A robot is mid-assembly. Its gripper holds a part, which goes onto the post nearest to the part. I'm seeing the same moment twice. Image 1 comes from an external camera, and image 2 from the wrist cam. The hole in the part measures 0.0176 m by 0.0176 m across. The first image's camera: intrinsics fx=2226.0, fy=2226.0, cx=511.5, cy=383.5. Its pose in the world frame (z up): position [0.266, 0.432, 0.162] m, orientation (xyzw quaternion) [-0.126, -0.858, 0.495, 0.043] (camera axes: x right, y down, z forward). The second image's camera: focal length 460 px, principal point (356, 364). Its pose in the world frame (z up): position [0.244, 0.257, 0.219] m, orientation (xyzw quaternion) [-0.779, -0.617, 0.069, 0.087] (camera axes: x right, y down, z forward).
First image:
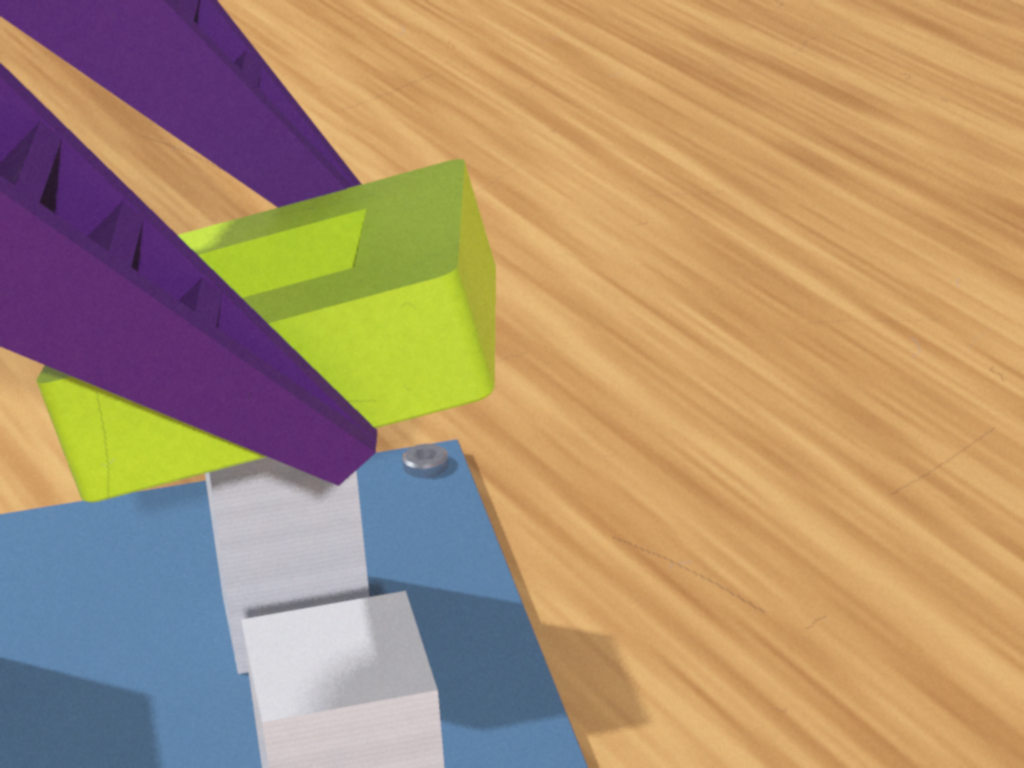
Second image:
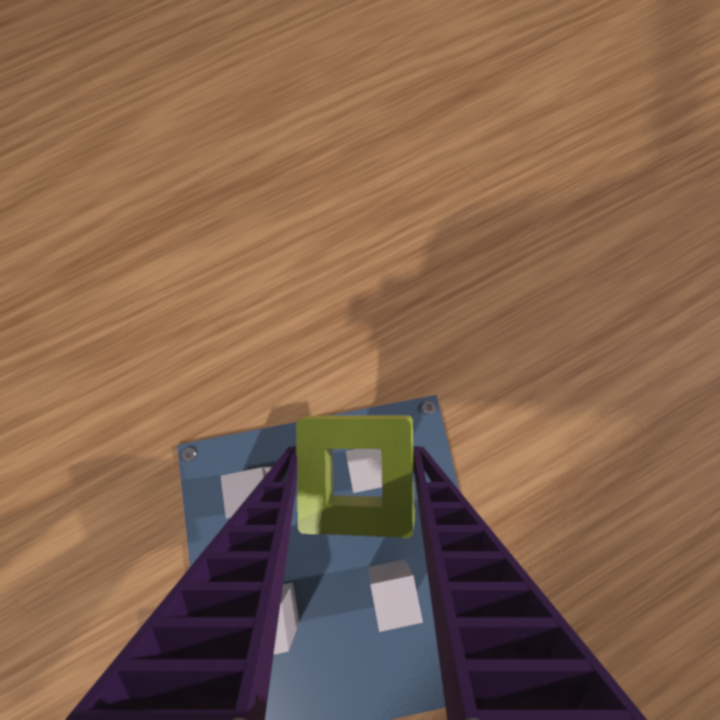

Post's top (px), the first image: (336, 654)
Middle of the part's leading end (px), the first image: (303, 376)
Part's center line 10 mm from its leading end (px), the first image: (269, 274)
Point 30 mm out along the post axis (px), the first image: (305, 380)
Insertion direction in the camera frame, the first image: [0.05, 0.86, 0.51]
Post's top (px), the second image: (369, 467)
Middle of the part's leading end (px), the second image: (359, 469)
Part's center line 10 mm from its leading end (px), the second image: (353, 476)
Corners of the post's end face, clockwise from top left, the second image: (345, 451), (385, 443), (394, 484), (353, 492)
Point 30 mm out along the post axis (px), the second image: (372, 467)
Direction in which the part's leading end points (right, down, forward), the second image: [0.17, 0.00, 0.99]
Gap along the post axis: 27.8 mm
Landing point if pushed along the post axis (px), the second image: (358, 469)
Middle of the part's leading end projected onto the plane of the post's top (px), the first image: (332, 626)
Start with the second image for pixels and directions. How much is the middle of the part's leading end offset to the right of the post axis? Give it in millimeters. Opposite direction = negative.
-4.4
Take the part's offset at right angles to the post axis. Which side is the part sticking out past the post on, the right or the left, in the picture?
left
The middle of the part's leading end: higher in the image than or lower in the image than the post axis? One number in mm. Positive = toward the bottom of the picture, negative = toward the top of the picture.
0.6
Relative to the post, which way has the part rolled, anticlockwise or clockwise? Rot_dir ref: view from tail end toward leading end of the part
Clockwise
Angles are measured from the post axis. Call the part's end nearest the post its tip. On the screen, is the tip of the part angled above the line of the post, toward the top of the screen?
Yes
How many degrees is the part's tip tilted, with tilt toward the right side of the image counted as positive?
10°
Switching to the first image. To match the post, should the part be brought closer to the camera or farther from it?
Closer
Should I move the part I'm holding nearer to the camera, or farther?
I should move it nearer.
